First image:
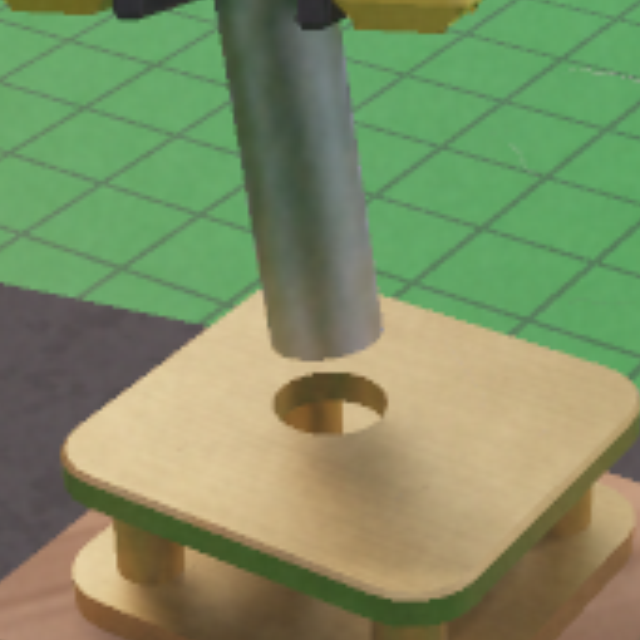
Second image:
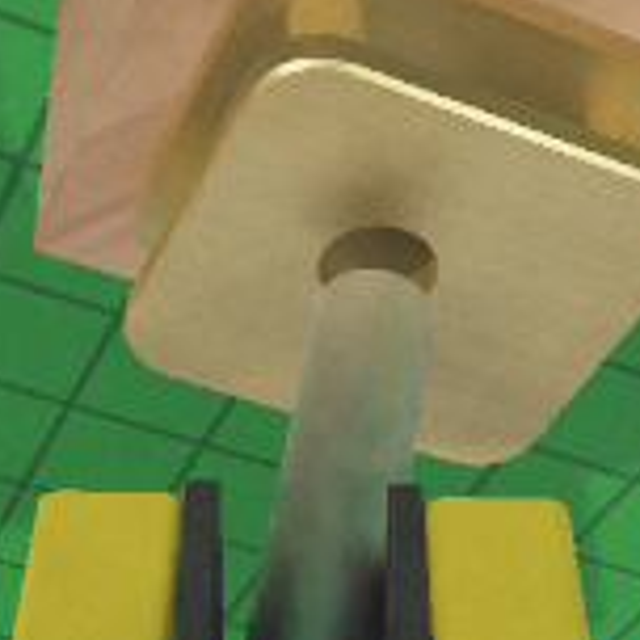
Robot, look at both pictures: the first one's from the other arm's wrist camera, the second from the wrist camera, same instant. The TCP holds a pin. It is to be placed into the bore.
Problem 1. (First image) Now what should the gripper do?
Tilt the pin's tail end 7° right and 7° toward the camera, pivoting on its leading end. Move the pin 1 mm toward the camera. Then push it straight in.
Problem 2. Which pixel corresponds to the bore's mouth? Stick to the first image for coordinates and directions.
(330, 402)
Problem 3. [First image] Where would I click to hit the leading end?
(326, 335)
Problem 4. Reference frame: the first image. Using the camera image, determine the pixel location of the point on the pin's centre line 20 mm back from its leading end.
(285, 67)
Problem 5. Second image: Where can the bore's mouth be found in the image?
(378, 269)
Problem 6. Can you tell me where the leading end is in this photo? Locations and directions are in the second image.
(374, 315)
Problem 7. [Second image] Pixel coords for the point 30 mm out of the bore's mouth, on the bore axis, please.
(382, 633)
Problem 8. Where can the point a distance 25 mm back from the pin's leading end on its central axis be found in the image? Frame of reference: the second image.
(322, 598)
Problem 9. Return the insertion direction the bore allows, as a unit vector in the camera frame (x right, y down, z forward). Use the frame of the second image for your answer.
[0.00, -0.86, 0.52]
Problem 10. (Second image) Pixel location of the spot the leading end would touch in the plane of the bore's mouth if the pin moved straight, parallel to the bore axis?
(374, 259)
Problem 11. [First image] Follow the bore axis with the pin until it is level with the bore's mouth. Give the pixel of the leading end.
(328, 395)
